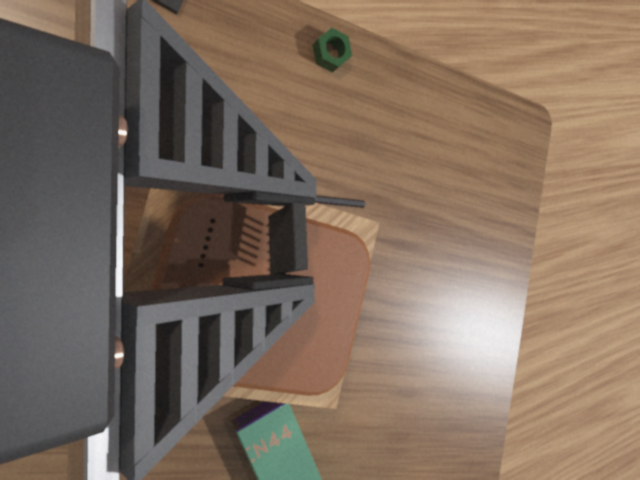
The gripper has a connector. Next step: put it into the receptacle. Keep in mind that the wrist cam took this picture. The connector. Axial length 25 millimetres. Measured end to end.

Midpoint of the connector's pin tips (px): (268, 247)
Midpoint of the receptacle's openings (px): (206, 243)
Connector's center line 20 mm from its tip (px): (293, 238)
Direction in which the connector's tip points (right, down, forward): [-0.42, 0.14, 0.90]

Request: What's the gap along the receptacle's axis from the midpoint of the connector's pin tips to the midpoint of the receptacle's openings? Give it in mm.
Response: Can't tell exactly when looking along the axis: roughly 0 to 4 mm. A side view would settle it.
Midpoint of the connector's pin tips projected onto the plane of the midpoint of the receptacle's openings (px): (266, 247)

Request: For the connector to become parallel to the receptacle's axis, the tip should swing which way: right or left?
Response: Right

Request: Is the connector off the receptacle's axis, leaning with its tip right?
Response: No

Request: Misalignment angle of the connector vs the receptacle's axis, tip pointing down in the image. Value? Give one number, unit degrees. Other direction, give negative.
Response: +9

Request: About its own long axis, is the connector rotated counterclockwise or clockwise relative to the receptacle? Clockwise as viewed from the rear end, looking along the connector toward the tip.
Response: Counterclockwise

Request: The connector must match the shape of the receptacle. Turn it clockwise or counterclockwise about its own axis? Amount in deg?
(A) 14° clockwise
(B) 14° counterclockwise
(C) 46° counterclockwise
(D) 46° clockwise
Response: A

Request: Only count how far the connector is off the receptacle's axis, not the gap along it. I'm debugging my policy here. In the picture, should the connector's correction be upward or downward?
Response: Upward

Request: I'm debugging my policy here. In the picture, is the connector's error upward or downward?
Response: Downward
